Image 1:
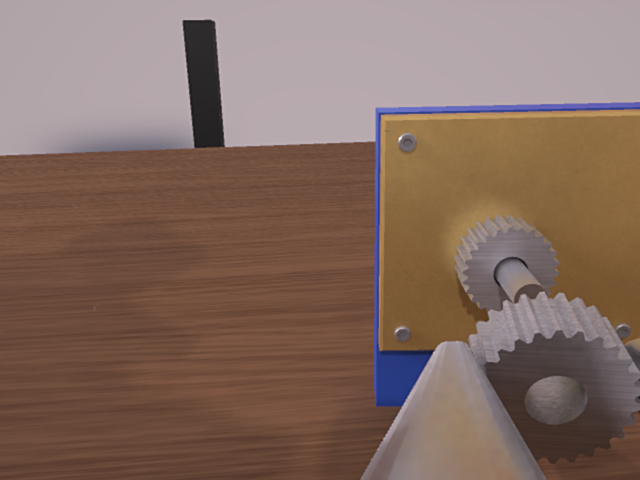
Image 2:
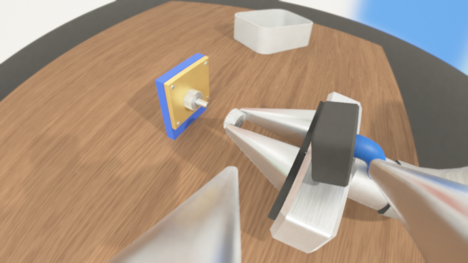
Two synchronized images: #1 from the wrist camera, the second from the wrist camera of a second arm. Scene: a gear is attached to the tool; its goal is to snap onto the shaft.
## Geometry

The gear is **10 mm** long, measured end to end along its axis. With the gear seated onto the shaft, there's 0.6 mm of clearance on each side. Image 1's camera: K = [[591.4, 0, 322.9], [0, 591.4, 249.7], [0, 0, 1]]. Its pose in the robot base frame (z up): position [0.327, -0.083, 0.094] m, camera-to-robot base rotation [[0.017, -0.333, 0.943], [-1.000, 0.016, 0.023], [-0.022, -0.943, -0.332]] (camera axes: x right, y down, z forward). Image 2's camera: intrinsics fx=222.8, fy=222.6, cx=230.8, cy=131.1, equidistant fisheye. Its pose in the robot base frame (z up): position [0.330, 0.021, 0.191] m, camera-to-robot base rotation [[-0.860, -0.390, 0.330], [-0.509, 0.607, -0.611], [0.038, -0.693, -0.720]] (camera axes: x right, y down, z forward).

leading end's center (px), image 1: [540, 356]
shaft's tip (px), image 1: [530, 298]
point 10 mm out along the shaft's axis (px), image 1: [547, 321]
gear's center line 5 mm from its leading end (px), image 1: [547, 377]
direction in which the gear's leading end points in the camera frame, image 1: [0.13, -0.41, 0.90]
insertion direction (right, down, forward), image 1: [0.02, -0.33, 0.94]
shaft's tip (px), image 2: [207, 105]
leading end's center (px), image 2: [230, 118]
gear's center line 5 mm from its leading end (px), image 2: [234, 121]
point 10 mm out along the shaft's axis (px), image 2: [215, 108]
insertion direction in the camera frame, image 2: [-0.86, -0.39, 0.33]
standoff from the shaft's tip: 32.6 mm
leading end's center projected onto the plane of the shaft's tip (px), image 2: [202, 106]
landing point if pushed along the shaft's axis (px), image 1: [485, 273]
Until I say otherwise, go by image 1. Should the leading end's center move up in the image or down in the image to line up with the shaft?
down
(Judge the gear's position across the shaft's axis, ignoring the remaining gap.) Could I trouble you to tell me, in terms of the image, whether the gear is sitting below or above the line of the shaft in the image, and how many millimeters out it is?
Above, 5.4 mm
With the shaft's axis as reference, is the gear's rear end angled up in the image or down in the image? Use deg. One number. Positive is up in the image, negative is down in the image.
-5
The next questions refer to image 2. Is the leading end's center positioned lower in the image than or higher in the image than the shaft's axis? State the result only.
lower
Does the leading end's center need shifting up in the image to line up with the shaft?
yes
